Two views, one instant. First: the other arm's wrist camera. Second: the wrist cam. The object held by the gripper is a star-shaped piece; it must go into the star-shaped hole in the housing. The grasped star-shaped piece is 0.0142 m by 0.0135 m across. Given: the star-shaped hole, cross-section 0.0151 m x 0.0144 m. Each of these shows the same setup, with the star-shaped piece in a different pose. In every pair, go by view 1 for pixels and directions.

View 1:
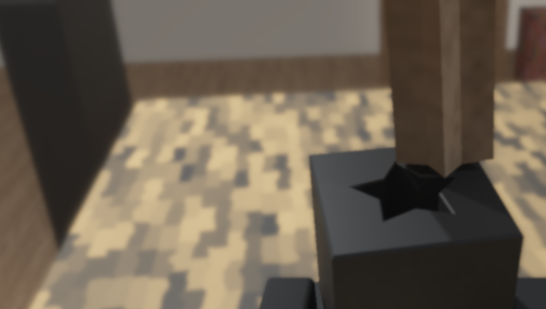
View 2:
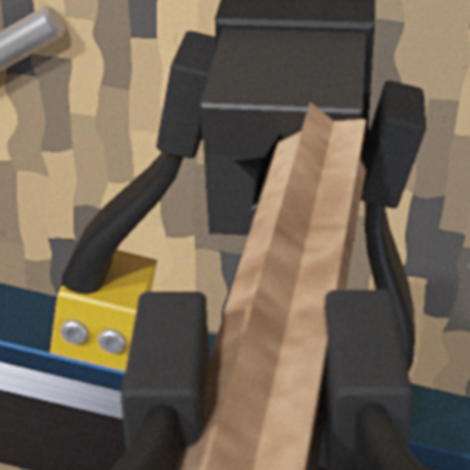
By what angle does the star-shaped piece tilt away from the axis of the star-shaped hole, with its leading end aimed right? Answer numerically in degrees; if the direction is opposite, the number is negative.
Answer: 5
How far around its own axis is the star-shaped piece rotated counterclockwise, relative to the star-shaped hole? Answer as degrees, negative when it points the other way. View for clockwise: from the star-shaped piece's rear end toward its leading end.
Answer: 21
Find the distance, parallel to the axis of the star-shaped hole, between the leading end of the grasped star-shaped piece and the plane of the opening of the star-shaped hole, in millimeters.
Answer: 0.9 mm

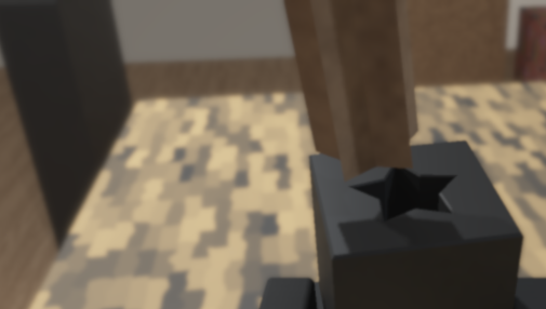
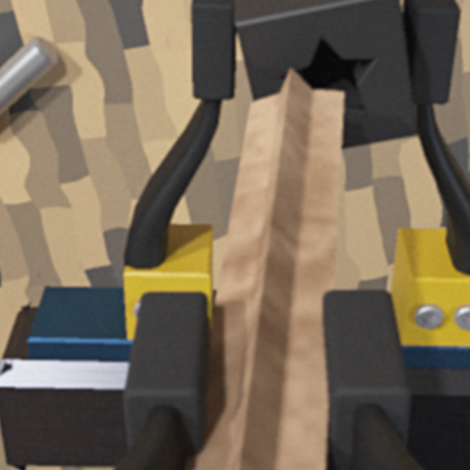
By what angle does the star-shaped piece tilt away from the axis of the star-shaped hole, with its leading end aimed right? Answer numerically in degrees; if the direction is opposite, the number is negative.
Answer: 6
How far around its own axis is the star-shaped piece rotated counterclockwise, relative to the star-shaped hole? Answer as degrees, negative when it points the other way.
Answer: -1
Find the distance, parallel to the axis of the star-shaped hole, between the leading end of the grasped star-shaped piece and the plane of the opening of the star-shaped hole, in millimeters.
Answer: 6.8 mm

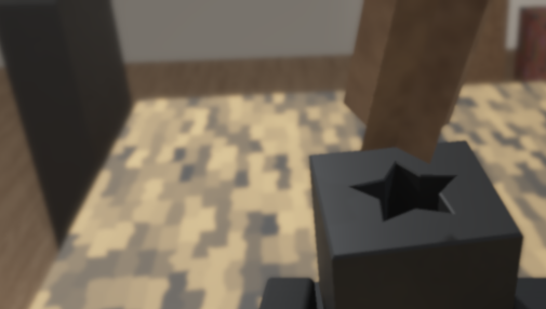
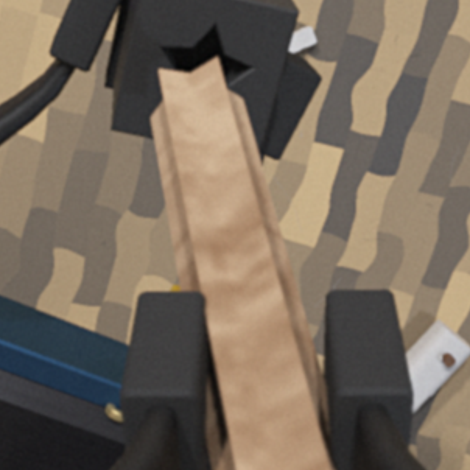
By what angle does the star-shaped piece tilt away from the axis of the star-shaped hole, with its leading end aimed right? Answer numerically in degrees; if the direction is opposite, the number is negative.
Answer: -12
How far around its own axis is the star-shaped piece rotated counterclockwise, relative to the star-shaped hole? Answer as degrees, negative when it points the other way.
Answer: -12
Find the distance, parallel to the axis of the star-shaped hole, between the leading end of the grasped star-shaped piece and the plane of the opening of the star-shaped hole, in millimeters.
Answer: 10.6 mm
